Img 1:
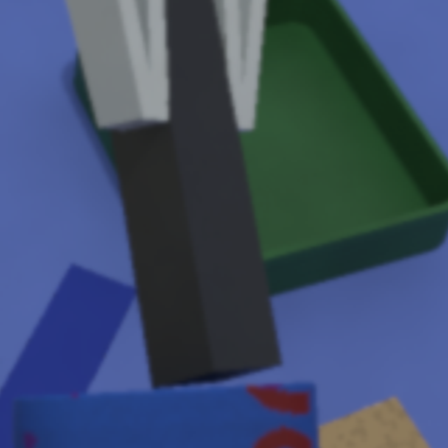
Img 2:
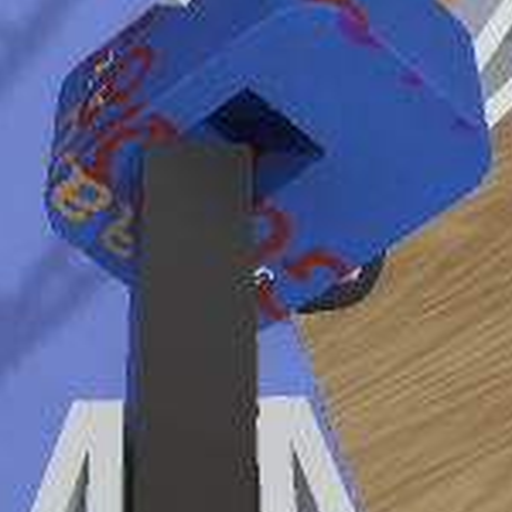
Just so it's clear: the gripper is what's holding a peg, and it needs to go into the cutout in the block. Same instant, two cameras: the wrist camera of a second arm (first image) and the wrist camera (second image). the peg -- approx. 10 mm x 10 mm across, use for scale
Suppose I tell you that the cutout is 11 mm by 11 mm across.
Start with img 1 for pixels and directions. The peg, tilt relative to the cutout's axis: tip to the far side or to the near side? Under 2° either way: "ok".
Near side

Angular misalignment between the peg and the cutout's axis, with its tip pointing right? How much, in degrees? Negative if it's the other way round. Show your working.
Tip at (217, 377)
30 mm back along its center line: (170, 107)
If it were straight, that would be at (202, 99)
The difference has a component of 33.0 px left
At about 8.99 px/mm, that's 33.0 / 8.99 = 3.7 mm
Its tail end leans asin(3.7 / 30) = 7° that way, so its tip points right
So: 7

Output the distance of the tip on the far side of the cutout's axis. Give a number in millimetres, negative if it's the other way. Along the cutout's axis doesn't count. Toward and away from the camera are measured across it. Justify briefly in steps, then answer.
Img 1: tip at (217, 377), cutout at (200, 388)
Img 2: tip at (191, 174), cutout at (245, 152)
Let g be the gap along the axis, d the offset away from img 1's camera, and s the offset to the right in img 1
s ≈ 1.8 mm
In img 1 it looks 1.0 mm out along the axis: 1.0 g = 1.0
In img 2 it looks -5.1 mm across the axis (right is positive): -0.78 d - 0.62 s = -5.1
Solving: g = 1.0 mm, d = 5.1 mm
So: 5.1

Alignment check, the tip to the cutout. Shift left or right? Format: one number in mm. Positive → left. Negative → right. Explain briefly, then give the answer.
Tip at (217, 377), cutout at (200, 388)
Gap along the axis ≈ 1.0 mm
Pushed straight in, it lands at (217, 387)
Its miss has a component of 17.1 px right
Scale that way ≈ 9.61 px/mm
Offset = 17.1 / 9.61 = 1.8 mm
So: 1.8

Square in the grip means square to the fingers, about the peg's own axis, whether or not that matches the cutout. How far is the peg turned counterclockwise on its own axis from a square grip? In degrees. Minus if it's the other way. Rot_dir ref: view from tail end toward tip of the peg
-8

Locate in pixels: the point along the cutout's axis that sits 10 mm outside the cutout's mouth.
(195, 289)

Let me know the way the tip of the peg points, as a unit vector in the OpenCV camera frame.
[0.17, 0.94, -0.31]

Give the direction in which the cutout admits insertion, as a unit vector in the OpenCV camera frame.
[0.05, 0.97, -0.23]

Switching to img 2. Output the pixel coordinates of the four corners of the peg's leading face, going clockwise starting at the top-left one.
(144, 134), (251, 144), (235, 212), (132, 203)

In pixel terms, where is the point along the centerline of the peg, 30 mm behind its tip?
(189, 458)

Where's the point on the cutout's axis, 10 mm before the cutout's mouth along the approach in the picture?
(245, 226)

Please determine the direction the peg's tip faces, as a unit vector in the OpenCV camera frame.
[0.00, -0.63, 0.77]

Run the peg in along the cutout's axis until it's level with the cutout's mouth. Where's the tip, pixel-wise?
(191, 167)
